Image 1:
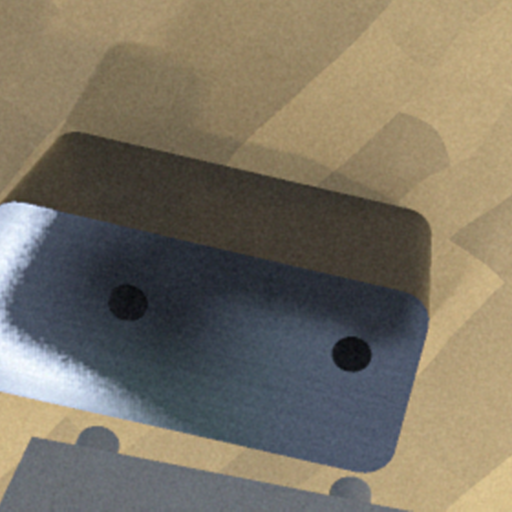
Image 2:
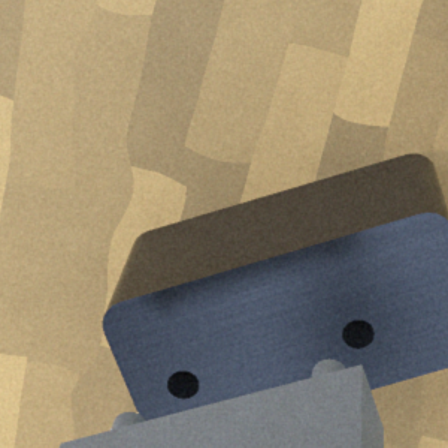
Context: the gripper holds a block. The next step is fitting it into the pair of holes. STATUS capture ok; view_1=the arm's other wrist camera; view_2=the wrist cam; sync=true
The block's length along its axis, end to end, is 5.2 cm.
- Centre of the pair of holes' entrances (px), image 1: (239, 328)
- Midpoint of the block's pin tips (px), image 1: (225, 466)
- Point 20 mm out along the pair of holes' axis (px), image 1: (207, 427)
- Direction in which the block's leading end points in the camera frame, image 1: [0.00, -0.30, 0.95]
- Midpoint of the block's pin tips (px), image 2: (229, 398)
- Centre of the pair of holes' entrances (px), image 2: (270, 359)
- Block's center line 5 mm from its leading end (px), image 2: (224, 422)
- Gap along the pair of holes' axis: 16.9 mm
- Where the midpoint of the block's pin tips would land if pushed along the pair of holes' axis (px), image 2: (240, 328)
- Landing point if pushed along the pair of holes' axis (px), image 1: (251, 379)

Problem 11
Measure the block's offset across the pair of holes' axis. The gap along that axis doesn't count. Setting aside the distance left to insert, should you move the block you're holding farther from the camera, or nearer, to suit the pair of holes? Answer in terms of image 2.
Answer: Farther

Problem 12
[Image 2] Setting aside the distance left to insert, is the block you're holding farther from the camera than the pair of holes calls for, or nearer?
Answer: Nearer

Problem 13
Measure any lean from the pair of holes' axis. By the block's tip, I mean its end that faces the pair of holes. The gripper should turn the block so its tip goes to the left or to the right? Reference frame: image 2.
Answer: So the tip goes to the left.

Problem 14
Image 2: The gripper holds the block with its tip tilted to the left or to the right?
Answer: The tip is tilted to the right.

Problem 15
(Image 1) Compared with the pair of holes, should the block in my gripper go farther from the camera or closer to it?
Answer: It should go closer to the camera.
